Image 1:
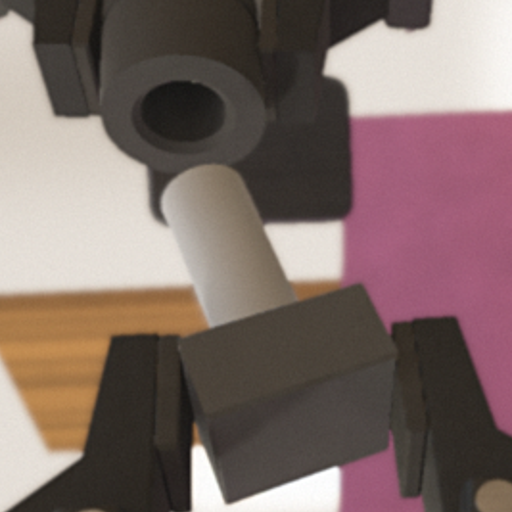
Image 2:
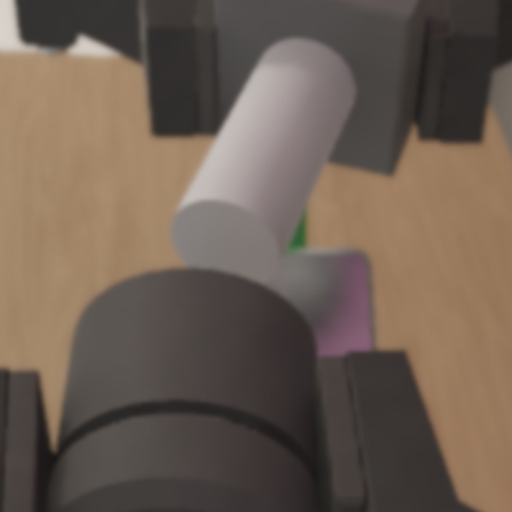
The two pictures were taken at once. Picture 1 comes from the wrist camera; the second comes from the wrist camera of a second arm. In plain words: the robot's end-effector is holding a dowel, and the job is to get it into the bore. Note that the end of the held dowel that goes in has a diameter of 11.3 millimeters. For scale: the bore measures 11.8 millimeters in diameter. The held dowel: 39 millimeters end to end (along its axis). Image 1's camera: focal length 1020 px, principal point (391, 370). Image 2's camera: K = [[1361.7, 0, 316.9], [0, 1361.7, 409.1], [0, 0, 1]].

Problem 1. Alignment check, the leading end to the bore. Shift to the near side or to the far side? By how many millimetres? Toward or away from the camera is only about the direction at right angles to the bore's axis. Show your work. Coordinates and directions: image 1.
Leading end at (203, 196), bore at (184, 118)
Gap along the axis ≈ 13.4 mm
Pushed straight in, it lands at (200, 123)
Its miss has a component of 4.6 px to the far side
Scale that way ≈ 5.22 px/mm
Offset = 4.6 / 5.22 = 0.9 mm
=> near side, 0.9 mm
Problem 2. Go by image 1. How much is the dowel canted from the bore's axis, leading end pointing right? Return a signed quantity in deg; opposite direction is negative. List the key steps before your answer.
Leading end at (203, 196)
30 mm back along its center line: (279, 372)
If it were straight, that would be at (210, 390)
The difference has a component of 69.8 px right
At about 8.5 px/mm, that's 69.8 / 8.5 = 8.2 mm
Its back end leans asin(8.2 / 30) = 16° that way, so its leading end points left
=> -16
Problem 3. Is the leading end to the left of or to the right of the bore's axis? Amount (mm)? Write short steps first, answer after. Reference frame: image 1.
Leading end at (203, 196), bore at (184, 118)
Gap along the axis ≈ 13.4 mm
Pushed straight in, it lands at (200, 123)
Its miss has a component of 16.3 px right
Scale that way ≈ 7.3 px/mm
Offset = 16.3 / 7.3 = 2.2 mm
=> right, 2.2 mm
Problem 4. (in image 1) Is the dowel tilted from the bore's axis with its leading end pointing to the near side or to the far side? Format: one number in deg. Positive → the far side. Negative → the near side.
+3
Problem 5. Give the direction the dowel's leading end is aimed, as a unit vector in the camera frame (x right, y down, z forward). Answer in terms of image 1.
[-0.39, -0.78, 0.49]
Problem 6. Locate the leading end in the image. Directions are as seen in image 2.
(224, 245)
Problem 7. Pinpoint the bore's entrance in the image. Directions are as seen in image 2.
(195, 354)
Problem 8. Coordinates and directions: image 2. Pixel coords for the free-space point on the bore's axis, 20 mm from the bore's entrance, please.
(206, 206)
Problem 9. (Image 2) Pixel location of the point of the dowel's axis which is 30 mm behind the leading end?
(310, 74)
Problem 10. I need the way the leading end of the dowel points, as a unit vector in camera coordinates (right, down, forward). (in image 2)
[-0.28, 0.72, -0.64]
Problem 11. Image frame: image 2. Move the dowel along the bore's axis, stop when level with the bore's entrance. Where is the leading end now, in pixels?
(218, 347)
